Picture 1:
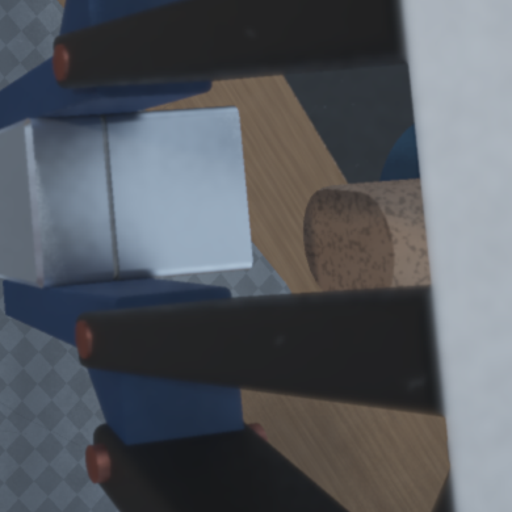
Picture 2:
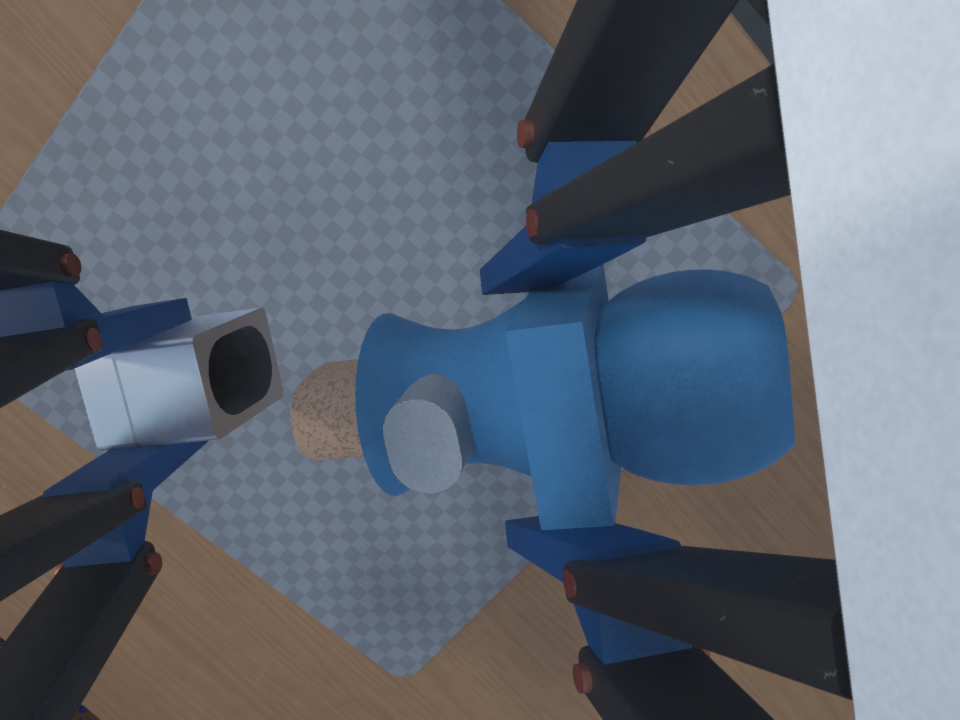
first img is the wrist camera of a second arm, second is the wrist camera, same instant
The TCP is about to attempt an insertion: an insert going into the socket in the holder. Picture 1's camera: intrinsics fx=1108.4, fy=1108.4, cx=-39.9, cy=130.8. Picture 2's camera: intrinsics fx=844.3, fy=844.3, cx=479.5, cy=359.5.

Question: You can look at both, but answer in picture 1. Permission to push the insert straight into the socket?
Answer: No. Turn the insert 3.9° clockwise, as seen from its tail end. Move the insert 11 mm up in the image and 6 mm away from the camera. Then guide it straight in.
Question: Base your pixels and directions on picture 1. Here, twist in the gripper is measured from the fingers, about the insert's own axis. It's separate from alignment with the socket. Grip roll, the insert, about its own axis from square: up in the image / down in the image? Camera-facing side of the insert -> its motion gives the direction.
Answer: Down
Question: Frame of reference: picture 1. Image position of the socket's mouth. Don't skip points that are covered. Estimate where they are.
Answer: (200, 190)
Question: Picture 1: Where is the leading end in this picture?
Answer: (345, 245)
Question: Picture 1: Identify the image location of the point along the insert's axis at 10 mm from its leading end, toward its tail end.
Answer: (403, 240)
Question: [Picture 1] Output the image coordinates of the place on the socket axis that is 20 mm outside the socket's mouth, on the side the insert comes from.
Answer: (315, 181)
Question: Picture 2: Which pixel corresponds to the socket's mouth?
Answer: (242, 369)
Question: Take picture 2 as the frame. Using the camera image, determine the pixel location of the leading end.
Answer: (317, 410)
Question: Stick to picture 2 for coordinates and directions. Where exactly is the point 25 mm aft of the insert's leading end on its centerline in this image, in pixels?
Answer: (420, 400)
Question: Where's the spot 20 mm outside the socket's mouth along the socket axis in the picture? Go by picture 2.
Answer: (318, 360)
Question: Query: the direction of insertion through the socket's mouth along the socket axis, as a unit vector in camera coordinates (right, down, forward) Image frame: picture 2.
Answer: [-0.96, 0.11, 0.25]
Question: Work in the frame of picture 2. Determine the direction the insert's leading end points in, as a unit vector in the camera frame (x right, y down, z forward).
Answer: [-0.96, 0.11, 0.25]
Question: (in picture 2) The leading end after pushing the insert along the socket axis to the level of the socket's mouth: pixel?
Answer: (238, 419)
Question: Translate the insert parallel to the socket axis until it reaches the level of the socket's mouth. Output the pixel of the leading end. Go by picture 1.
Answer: (222, 256)
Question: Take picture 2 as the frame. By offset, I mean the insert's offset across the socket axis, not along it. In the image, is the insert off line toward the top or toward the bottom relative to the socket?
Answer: Toward the bottom
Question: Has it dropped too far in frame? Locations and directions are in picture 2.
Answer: Yes
